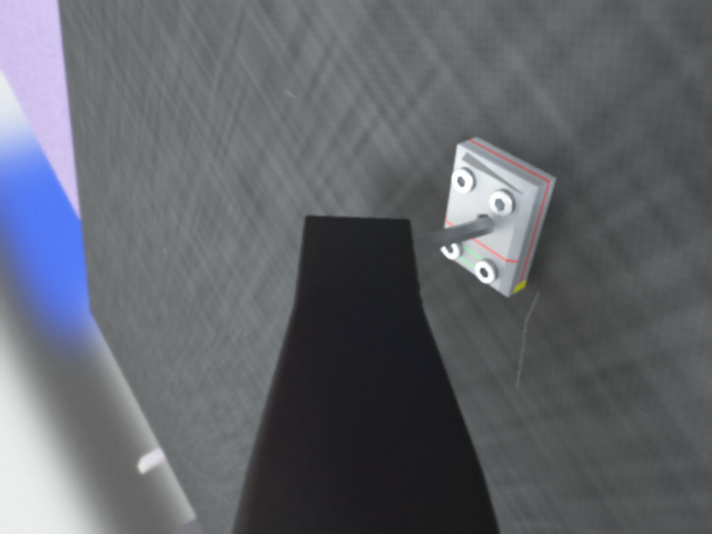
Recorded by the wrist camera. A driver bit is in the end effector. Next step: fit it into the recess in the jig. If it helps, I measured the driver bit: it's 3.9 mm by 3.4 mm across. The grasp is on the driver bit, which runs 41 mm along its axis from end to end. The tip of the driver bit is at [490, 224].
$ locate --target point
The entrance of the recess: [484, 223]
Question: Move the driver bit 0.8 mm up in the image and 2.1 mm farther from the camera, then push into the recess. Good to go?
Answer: No. Tilt the driver bit's tail end 10° down in the image and 10° closer to the camera, pivoting on its leading end. Then make that move, and slide it straight in.
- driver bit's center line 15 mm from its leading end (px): [429, 241]
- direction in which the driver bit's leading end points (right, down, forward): [0.91, -0.26, 0.33]
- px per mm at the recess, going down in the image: 4.6
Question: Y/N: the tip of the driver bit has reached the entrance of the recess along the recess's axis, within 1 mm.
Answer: yes
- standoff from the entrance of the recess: 0.5 mm
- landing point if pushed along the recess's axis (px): [491, 223]
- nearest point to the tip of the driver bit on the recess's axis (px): [482, 224]
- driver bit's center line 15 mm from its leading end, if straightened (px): [441, 250]
